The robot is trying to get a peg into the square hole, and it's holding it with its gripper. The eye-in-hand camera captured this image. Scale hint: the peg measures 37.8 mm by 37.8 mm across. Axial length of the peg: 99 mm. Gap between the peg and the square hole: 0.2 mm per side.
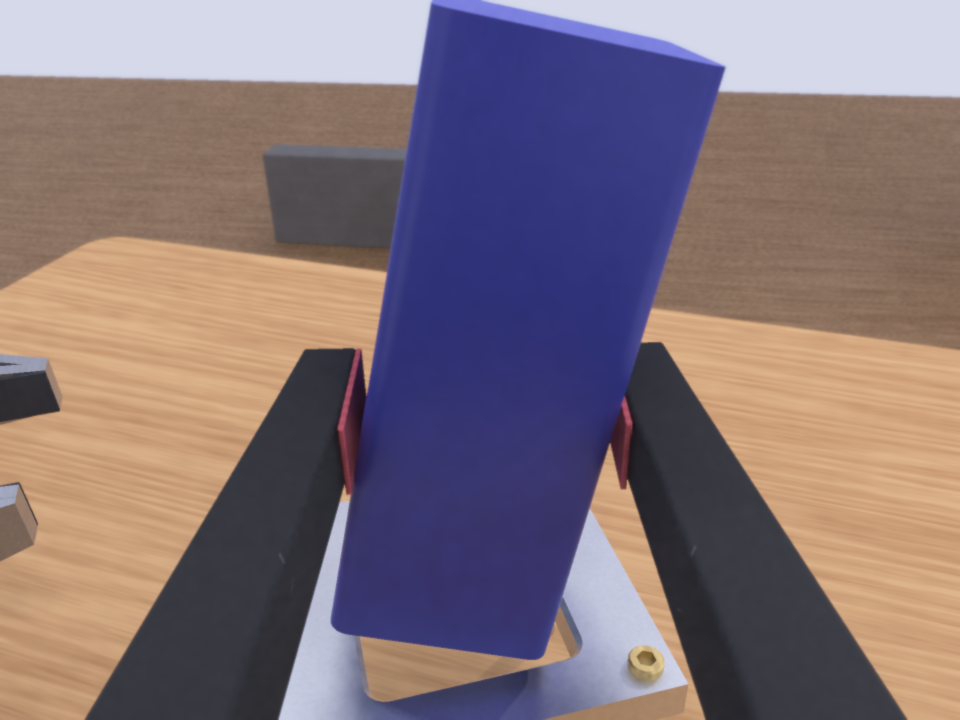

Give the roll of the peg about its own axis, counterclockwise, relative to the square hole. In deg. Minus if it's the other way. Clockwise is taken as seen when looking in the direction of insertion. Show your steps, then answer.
Across its leading end, its midline runs from [342, 559] to [538, 588]
Matched to the square hole, that would run from [342, 576] to [533, 572]
So it's rolled about 14° clockwise
Answer: -14

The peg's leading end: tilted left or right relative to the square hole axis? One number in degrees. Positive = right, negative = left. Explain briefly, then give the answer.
Leading end at [441, 574]
50 mm back along its center line: [495, 337]
If it were straight, that would be at [428, 346]
The difference has a component of 68.5 px right
At about 6.16 px/mm, that's 68.5 / 6.16 = 11.1 mm
Its back end leans asin(11.1 / 50) = 13° that way, so its leading end points left
Answer: -13

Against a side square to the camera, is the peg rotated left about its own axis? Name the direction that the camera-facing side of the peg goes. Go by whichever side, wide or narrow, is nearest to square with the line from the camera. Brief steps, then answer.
Across its leading end, its midline runs from [342, 559] to [538, 588]
Square to the camera, that would run from [344, 551] to [538, 596]
So it's rolled about 7° right
Answer: no

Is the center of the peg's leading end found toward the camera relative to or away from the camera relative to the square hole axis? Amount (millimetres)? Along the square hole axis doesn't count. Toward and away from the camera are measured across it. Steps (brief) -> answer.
Leading end at [441, 574], square hole at [454, 596]
Gap along the axis ≈ 5.8 mm
Pushed straight in, it lands at [442, 596]
Its miss has a component of 0.9 px away from the camera
Scale that way ≈ 3.9 px/mm
Offset = 0.9 / 3.9 = 0.2 mm
Answer: away, 0.2 mm

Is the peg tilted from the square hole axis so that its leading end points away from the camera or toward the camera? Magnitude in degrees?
toward, 5 degrees

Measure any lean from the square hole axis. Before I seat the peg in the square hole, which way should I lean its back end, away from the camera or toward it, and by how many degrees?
Toward the camera, by 5 degrees.
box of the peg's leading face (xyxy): [327, 501, 547, 662]
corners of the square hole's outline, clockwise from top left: [344, 548], [520, 514], [582, 651], [371, 700]
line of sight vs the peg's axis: 51 degrees
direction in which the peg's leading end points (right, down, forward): [-0.20, 0.89, 0.42]
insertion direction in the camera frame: [0.02, 0.86, 0.52]
